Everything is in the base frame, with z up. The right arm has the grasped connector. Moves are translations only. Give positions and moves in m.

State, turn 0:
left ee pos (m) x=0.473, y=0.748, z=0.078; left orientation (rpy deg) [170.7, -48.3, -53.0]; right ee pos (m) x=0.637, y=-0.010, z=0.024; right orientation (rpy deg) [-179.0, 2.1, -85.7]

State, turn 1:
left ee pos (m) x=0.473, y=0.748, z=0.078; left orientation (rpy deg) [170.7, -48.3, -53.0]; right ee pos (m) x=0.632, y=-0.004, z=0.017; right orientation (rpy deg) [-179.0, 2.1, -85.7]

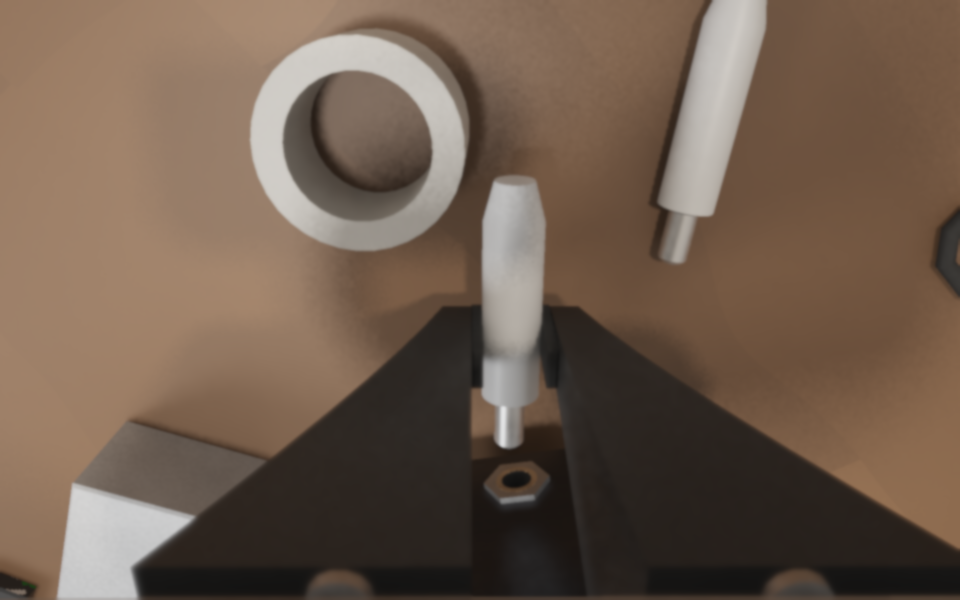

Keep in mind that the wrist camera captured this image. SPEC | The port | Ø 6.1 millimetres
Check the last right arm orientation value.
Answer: [-179.0, 2.1, -85.7]
